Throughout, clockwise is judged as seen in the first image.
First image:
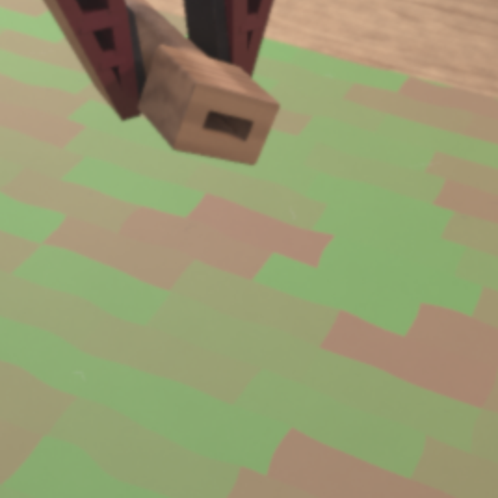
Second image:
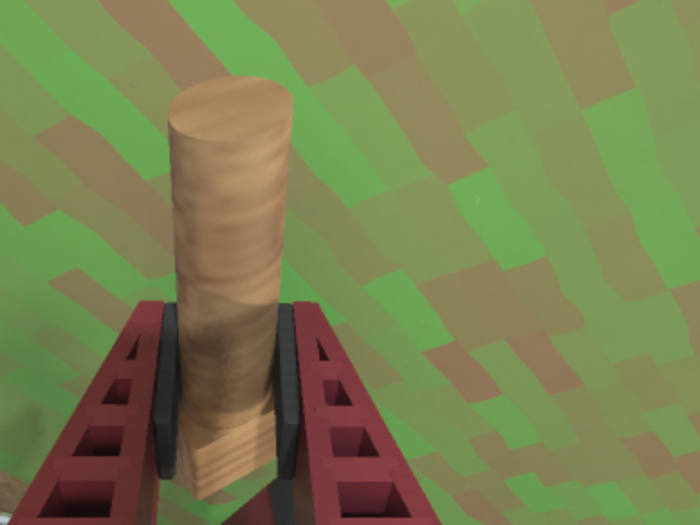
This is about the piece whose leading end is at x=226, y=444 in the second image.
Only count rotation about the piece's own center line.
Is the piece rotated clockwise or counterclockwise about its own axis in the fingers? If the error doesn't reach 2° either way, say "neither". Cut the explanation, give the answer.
Clockwise
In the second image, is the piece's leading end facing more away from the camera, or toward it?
Away
